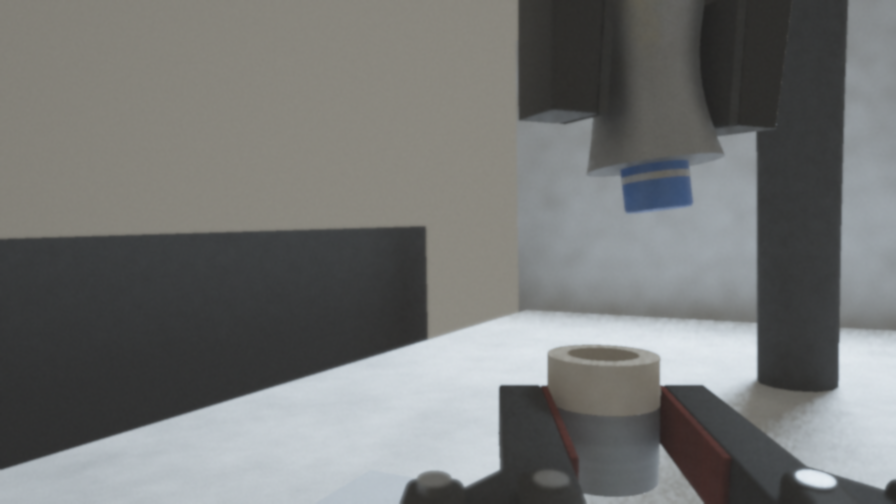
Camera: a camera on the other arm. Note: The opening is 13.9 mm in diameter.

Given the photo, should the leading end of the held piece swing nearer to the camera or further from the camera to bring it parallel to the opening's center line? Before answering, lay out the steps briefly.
If it were straight, the held piece would be seen about 91° from end-on
It's seen about 92° from end-on
Its back end leans 92 - 91 = 1° further from the camera, so its leading end points nearer to the camera
Answer: Further

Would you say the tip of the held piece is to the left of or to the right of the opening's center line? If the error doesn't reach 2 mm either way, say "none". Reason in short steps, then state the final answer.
Leading end at [658, 209], opening at [602, 354]
Gap along the axis ≈ 28.0 mm
Pushed straight in, it lands at [656, 360]
Its miss has a component of 53.7 px to the right
Scale that way ≈ 5.44 px/mm
Offset = 53.7 / 5.44 = 9.9 mm
Answer: Right

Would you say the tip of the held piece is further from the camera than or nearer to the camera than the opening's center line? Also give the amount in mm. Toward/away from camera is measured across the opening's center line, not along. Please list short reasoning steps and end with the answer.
Leading end at [658, 209], opening at [602, 354]
Gap along the axis ≈ 28.0 mm
Pushed straight in, it lands at [656, 360]
Its miss has a component of 4.0 px nearer to the camera
Scale that way ≈ 1.01 px/mm
Offset = 4.0 / 1.01 = 4.0 mm
Answer: Nearer, 4.0 mm

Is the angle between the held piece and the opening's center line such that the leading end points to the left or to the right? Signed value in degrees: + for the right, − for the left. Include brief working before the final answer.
Leading end at [658, 209]
30 mm back along its center line: [640, 48]
If it were straight, that would be at [661, 44]
The difference has a component of 20.5 px to the left
At about 5.7 px/mm, that's 20.5 / 5.7 = 3.6 mm
Its back end leans asin(3.6 / 30) = 7° that way, so its leading end points to the right
Answer: +7

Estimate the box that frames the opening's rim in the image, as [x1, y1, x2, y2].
[566, 347, 639, 361]

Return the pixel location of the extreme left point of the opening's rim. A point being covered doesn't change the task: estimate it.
[567, 352]

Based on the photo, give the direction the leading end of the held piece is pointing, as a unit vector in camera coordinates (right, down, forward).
[0.11, 0.99, -0.01]
